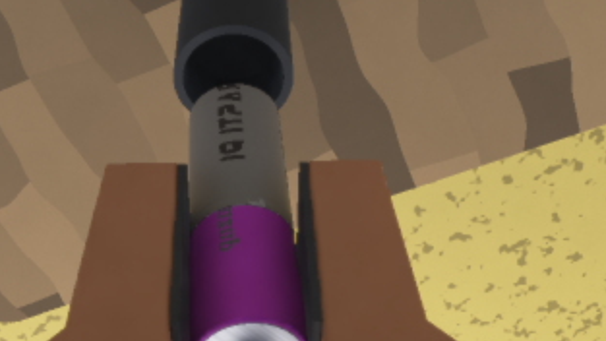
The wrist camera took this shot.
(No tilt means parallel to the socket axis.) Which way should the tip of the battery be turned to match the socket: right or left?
Right
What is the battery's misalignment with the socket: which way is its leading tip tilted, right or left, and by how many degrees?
Left, 2 degrees
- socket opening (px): (233, 78)
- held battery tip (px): (234, 121)
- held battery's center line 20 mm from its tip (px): (239, 201)
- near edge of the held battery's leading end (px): (234, 82)
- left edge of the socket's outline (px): (182, 78)
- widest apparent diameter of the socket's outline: 102 px
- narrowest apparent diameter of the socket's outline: 86 px
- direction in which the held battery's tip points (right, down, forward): [-0.14, -0.64, 0.75]
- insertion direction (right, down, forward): [-0.10, -0.64, 0.76]
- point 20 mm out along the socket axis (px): (232, 150)
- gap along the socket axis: 8.4 mm
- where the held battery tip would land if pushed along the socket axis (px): (234, 92)
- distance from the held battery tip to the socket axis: 2.7 mm
